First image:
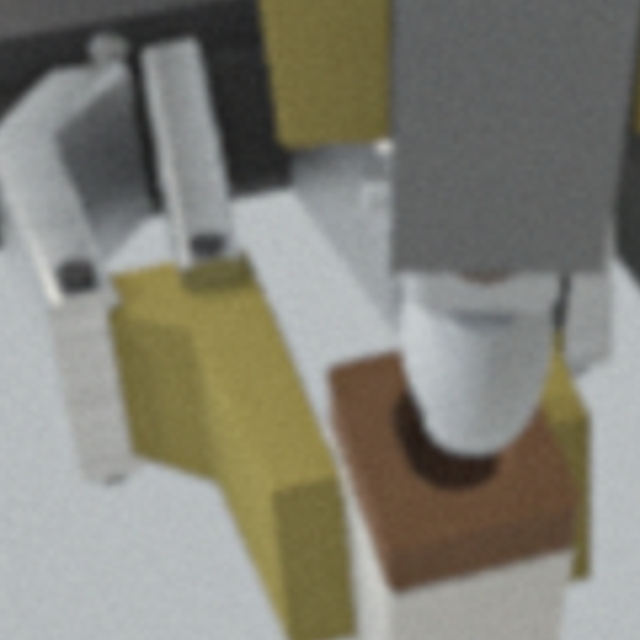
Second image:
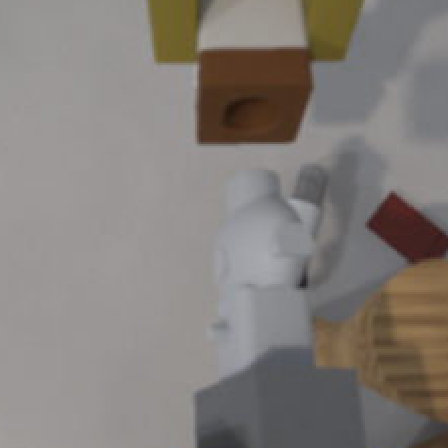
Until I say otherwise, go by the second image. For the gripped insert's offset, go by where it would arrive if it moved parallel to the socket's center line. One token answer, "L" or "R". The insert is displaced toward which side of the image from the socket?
L

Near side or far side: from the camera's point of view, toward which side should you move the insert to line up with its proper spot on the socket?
Near side

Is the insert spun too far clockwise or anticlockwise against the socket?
clockwise

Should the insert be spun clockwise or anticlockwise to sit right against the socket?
anticlockwise

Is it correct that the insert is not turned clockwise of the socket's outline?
No
